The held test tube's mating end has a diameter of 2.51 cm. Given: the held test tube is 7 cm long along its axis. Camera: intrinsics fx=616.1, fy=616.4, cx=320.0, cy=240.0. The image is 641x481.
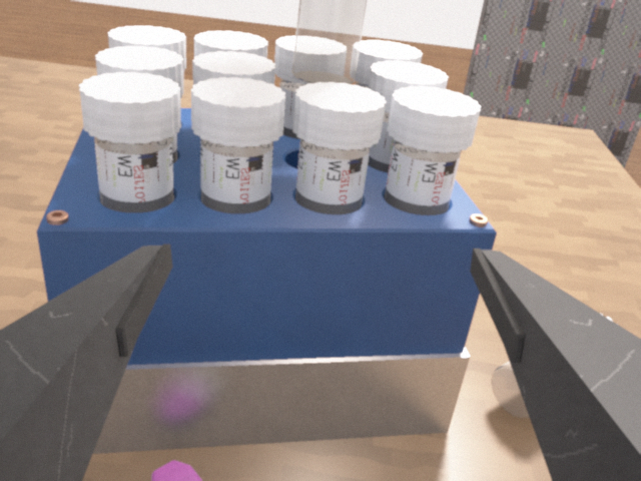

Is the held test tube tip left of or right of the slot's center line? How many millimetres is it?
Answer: 0 mm
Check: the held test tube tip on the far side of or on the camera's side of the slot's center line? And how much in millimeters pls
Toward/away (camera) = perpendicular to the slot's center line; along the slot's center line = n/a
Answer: 0 mm
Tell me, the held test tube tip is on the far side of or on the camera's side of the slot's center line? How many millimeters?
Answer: 0 mm
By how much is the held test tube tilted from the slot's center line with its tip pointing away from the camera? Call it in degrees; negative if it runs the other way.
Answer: -2
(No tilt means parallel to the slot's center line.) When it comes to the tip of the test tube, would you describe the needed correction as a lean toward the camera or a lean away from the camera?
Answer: Away
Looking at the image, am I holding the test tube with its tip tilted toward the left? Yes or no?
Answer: Yes
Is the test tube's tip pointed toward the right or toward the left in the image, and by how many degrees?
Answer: Toward the left, 2°
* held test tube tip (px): [323, 78]
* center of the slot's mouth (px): [315, 159]
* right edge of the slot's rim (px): [345, 162]
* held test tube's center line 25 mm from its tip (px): [331, 12]
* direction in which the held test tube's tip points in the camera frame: [-0.13, 0.87, 0.47]
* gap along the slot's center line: 35 mm
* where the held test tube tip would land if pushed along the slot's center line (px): [315, 159]
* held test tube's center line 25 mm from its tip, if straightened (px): [329, 12]
